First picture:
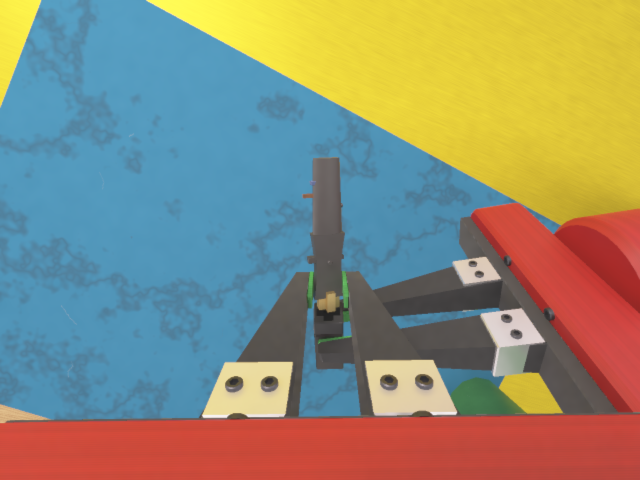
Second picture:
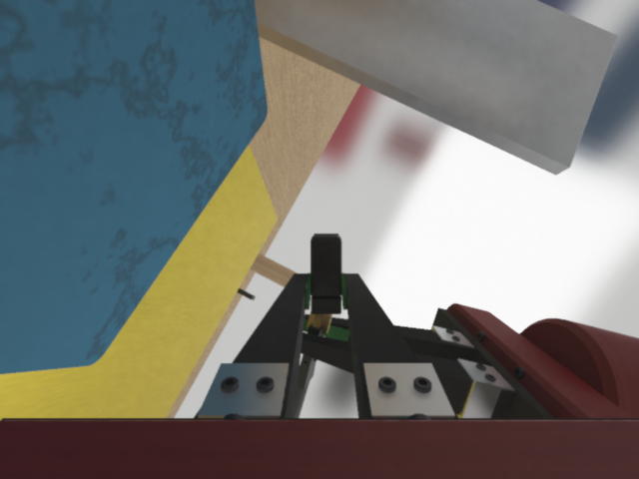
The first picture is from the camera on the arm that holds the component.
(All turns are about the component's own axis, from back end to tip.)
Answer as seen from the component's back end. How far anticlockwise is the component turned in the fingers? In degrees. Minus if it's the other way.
16.9

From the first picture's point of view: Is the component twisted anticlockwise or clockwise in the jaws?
Anticlockwise

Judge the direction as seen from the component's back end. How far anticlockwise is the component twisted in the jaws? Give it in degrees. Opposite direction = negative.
16.9

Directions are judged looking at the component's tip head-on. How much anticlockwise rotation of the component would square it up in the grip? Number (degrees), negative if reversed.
16.9
